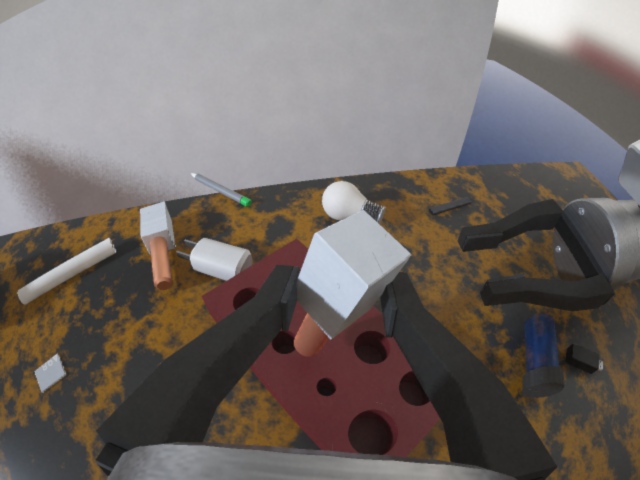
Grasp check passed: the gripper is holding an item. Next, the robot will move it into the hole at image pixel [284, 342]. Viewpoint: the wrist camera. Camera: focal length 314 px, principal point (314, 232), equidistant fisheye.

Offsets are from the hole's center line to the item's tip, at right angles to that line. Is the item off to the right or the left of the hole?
It's off to the right.
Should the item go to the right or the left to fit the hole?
It should go to the left.
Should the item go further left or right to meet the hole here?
left
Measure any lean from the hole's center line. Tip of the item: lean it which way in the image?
Right
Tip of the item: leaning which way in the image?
Left
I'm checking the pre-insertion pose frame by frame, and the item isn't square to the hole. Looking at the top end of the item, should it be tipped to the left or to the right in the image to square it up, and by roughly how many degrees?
To the left, about 13°
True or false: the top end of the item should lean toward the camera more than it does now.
False
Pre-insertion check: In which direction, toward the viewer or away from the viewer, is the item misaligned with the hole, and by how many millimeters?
Toward the viewer, 8.3 mm
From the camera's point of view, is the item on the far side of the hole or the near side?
The near side
